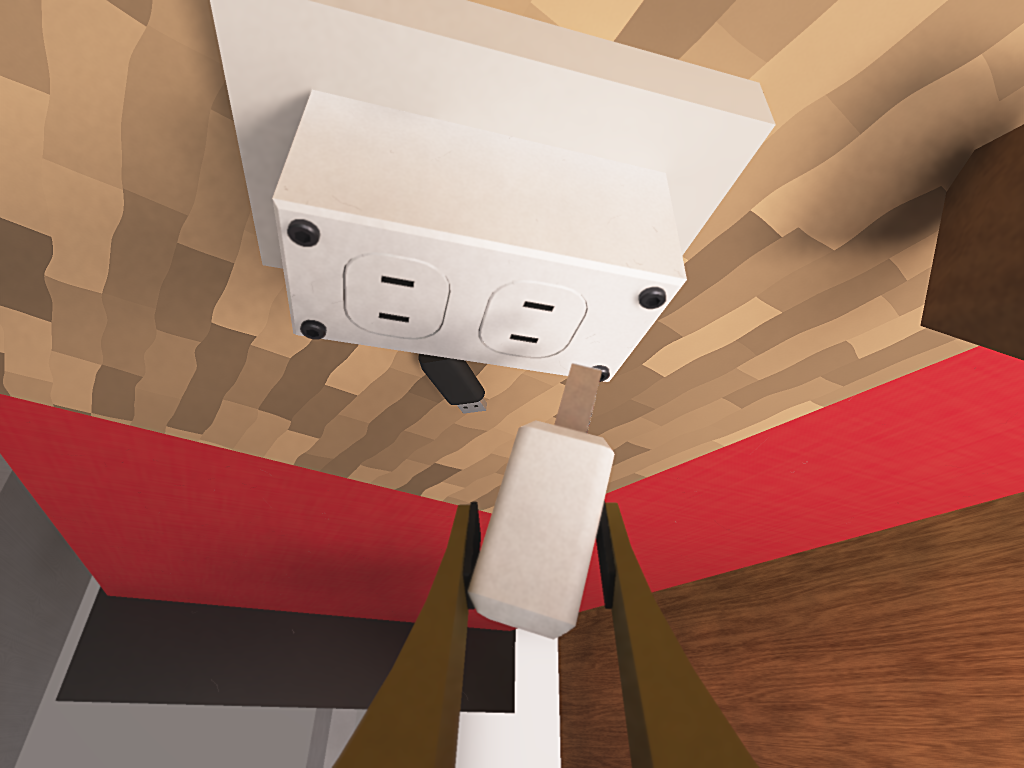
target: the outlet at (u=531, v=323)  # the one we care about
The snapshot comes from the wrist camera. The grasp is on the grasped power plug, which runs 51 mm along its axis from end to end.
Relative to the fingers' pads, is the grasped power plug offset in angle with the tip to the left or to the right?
right
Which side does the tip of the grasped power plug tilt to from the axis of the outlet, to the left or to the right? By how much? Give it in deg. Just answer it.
16° right
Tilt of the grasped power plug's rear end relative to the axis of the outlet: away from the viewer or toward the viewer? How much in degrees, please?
5° away
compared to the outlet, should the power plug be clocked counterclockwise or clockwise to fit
clockwise
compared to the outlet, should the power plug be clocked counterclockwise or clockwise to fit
clockwise
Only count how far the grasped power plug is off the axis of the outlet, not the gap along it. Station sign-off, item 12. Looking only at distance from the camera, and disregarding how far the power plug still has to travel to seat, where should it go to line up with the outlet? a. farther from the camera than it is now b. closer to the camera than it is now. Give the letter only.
a
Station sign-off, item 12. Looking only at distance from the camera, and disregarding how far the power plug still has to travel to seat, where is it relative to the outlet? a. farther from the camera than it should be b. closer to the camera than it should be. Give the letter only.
b
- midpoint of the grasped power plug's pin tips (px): [584, 380]
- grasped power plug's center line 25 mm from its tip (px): [555, 490]
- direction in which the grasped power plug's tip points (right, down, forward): [0.29, -0.87, 0.40]
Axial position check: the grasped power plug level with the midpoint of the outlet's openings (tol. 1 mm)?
no
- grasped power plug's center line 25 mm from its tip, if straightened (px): [591, 491]
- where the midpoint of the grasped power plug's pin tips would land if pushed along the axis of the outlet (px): [580, 318]
